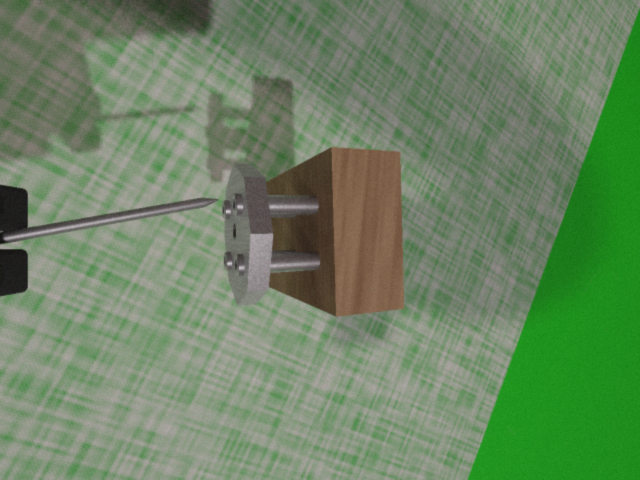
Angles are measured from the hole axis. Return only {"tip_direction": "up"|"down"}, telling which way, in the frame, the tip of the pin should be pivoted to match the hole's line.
{"tip_direction": "down"}
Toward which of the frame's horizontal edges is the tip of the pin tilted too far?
Toward the top edge
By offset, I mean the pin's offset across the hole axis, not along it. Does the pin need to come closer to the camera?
No.
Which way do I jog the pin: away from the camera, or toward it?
away
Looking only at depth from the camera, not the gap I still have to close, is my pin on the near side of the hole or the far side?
It's on the near side.
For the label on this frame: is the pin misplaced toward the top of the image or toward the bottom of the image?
Top
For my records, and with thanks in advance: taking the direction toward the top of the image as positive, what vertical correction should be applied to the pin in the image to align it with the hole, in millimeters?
-8.1 mm
